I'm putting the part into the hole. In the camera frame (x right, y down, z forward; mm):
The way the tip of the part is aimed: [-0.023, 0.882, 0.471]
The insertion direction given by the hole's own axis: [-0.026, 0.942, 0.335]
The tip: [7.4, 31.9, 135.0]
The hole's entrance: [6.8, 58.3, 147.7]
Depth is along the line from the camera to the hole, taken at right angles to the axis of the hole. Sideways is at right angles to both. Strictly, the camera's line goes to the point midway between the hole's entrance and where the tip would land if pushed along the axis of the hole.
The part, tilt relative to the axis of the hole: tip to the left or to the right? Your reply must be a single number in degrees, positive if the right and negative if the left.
-0.5

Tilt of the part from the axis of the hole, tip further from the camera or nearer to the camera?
further

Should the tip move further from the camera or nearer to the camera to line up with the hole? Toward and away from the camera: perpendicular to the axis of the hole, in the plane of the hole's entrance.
further
